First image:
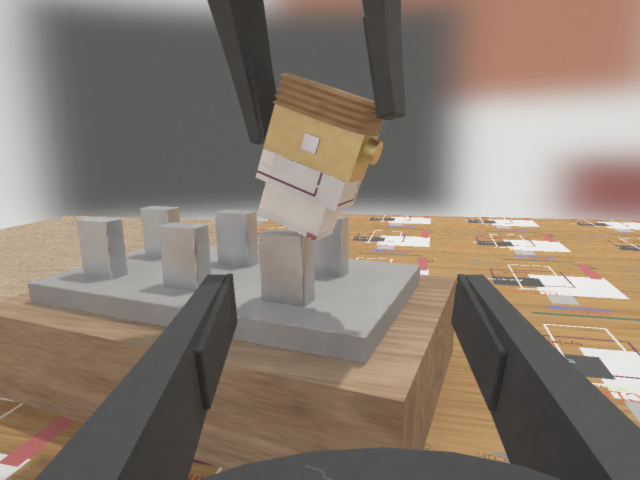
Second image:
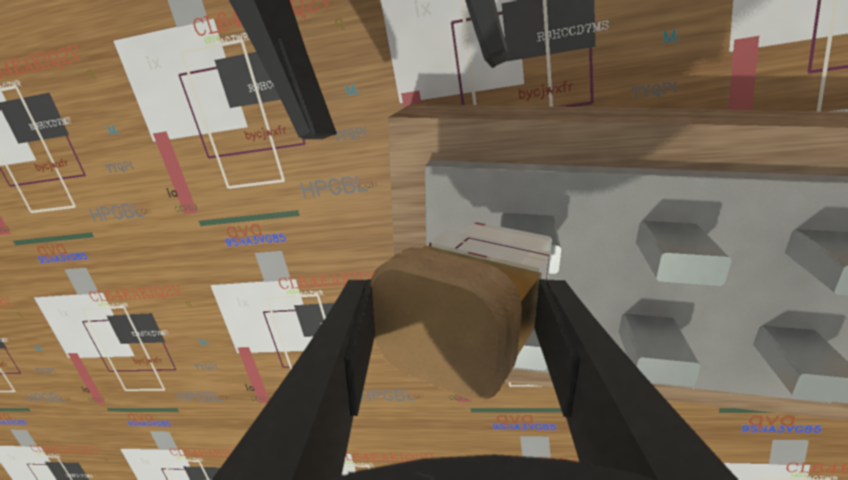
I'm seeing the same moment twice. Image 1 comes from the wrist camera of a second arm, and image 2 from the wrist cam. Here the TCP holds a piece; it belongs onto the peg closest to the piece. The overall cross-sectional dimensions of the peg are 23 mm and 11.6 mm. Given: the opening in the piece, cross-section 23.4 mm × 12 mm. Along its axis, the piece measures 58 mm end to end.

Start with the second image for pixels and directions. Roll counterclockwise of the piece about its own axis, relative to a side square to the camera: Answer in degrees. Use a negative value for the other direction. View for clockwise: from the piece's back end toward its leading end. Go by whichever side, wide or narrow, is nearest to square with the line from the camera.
35
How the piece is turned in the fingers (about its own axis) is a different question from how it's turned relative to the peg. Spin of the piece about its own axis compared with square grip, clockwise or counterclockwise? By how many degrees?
0 degrees
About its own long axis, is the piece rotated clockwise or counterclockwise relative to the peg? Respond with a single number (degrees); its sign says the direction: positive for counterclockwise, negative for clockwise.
0
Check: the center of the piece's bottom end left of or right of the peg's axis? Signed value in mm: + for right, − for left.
-6.7
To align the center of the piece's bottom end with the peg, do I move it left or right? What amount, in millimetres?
6.7 mm right
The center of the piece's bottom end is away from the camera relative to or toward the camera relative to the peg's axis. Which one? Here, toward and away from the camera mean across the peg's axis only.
Toward
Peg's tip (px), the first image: [285, 232]
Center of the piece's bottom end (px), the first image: [295, 224]
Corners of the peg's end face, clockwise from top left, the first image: [257, 233], [269, 228], [314, 231], [303, 236]
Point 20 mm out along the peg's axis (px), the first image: [284, 188]
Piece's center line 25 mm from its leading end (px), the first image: [312, 169]
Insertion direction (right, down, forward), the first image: [0.02, 0.98, 0.20]
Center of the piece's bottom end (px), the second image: [510, 251]
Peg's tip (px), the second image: [528, 257]
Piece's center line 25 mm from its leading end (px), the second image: [481, 280]
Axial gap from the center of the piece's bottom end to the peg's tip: 5.1 mm
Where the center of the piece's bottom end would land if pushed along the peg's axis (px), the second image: [510, 245]
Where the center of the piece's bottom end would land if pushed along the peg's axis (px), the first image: [295, 235]
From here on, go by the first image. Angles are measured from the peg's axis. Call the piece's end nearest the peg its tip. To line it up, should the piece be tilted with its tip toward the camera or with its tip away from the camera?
Tilt it 9° with its tip toward the camera.
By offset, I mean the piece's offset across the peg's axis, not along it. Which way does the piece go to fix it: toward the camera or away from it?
Away from the camera, 7.3 mm.
